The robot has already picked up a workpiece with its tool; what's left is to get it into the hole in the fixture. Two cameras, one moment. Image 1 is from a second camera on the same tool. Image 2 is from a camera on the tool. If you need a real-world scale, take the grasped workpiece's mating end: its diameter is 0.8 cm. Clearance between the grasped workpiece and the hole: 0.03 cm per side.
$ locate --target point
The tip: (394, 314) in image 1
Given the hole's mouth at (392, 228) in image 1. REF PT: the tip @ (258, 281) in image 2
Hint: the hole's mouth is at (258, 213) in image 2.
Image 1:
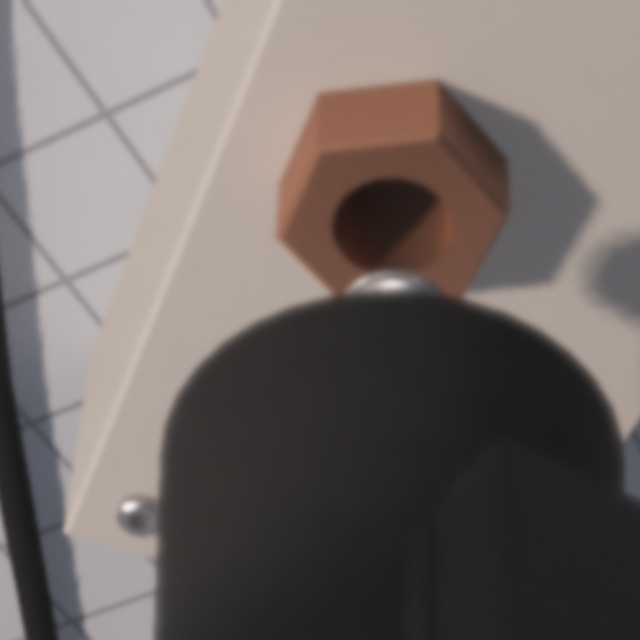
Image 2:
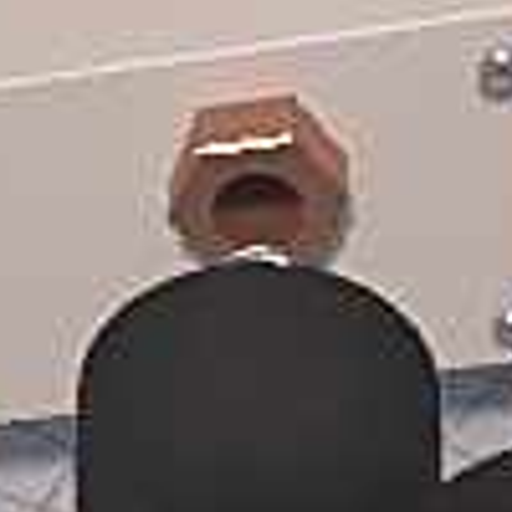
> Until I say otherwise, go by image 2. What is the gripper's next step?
It's lined up and straight, so guide it straight in.
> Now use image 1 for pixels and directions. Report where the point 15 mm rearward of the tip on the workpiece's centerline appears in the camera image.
(392, 469)
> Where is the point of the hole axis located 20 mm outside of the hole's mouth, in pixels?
(390, 423)
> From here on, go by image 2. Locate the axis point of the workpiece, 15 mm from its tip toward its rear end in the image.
(258, 402)
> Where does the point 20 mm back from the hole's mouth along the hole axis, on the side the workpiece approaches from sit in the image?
(258, 365)
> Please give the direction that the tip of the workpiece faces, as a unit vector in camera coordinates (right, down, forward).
[0.00, -0.78, 0.62]
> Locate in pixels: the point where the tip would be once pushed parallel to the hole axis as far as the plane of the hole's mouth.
(258, 214)
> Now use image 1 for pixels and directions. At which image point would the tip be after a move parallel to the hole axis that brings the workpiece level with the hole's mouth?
(395, 228)
